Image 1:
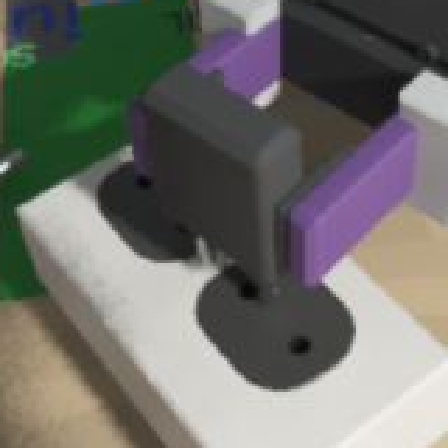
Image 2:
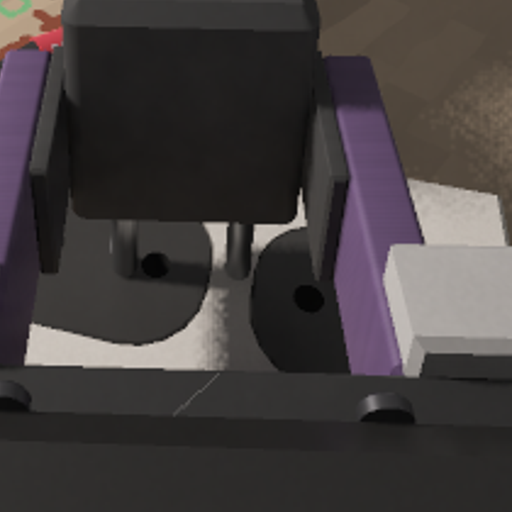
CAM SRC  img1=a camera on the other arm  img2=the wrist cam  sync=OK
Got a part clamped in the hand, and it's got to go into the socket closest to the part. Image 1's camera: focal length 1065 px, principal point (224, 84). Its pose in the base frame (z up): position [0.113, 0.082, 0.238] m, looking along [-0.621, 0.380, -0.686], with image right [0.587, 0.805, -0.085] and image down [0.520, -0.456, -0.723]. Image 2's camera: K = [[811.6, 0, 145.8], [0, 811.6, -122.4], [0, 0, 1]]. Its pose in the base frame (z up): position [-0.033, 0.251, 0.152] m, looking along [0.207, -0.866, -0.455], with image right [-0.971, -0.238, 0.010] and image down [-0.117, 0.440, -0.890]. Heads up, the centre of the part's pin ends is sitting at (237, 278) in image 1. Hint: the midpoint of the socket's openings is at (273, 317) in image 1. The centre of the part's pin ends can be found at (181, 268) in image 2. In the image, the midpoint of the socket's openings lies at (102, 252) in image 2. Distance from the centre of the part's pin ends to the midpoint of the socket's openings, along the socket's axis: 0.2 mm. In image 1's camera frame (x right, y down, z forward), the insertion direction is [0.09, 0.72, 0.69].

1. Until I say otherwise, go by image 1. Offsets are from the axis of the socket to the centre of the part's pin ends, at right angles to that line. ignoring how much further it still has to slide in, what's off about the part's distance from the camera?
it's too far
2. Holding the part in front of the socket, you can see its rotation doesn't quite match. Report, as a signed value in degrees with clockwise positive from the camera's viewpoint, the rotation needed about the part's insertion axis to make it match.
+12 degrees
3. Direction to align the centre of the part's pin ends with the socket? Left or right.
Right
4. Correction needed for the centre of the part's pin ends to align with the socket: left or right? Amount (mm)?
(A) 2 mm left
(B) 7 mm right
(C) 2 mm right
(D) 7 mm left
B
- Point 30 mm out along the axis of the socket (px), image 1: (265, 235)
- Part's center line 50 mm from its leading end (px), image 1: (220, 133)
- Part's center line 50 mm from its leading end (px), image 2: (188, 31)
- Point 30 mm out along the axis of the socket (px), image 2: (99, 121)
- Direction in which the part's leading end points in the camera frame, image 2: [0.00, 0.89, 0.46]
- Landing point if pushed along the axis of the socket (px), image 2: (180, 269)
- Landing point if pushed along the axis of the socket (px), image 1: (237, 279)
